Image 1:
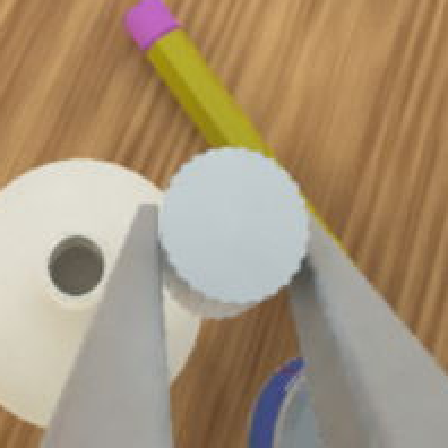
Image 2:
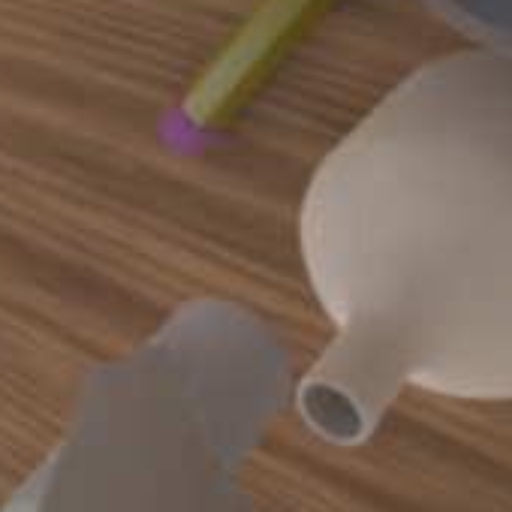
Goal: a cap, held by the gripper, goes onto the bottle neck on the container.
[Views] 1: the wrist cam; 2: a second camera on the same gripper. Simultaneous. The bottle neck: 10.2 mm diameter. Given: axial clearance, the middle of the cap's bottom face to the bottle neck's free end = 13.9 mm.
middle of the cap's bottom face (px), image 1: [213, 256]
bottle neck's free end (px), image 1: [76, 265]
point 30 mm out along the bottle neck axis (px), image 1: [73, 238]
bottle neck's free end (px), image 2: [331, 411]
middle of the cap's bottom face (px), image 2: [231, 351]
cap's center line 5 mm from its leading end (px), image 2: [209, 380]
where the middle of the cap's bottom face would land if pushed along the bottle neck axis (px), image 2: [290, 286]
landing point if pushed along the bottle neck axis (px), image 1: [201, 267]
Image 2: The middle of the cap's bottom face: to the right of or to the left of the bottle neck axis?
left
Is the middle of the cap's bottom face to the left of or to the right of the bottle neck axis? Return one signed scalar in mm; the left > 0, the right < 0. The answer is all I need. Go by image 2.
13
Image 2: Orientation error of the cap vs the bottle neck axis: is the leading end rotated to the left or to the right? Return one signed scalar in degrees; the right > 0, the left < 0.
-3
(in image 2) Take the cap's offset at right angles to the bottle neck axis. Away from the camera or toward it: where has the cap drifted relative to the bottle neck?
Toward it
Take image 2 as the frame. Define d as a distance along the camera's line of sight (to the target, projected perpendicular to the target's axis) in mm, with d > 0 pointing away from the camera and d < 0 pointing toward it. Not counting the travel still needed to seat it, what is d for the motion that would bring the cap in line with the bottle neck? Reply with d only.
13
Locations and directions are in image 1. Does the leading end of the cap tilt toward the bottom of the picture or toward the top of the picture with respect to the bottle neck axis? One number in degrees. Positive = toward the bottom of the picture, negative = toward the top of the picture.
0
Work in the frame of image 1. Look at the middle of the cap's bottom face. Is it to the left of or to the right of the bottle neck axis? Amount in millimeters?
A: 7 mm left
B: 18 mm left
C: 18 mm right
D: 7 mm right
C
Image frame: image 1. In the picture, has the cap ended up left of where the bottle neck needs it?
No
